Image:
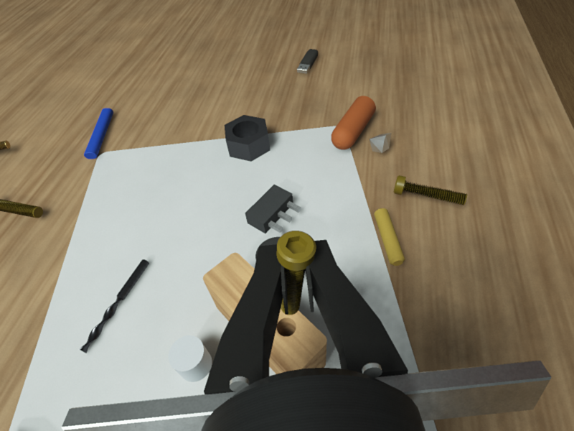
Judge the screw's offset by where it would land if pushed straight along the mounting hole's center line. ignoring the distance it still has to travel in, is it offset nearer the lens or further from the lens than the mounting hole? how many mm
further from the lens, 1.3 mm
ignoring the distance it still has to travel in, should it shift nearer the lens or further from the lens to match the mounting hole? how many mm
nearer the lens, 1.3 mm
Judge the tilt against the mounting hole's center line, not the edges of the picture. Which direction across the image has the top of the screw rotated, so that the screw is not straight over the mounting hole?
Right
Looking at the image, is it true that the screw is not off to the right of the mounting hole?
No
